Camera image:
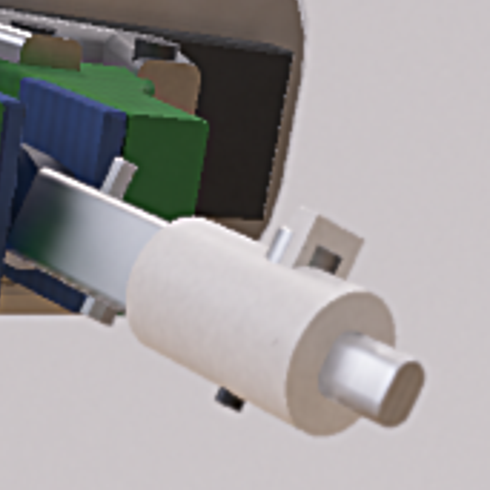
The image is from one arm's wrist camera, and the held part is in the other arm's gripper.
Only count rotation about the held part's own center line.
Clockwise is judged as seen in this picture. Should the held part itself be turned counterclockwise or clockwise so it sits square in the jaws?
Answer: Counterclockwise

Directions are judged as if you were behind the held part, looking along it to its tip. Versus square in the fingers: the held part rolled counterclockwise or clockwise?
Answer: Counterclockwise
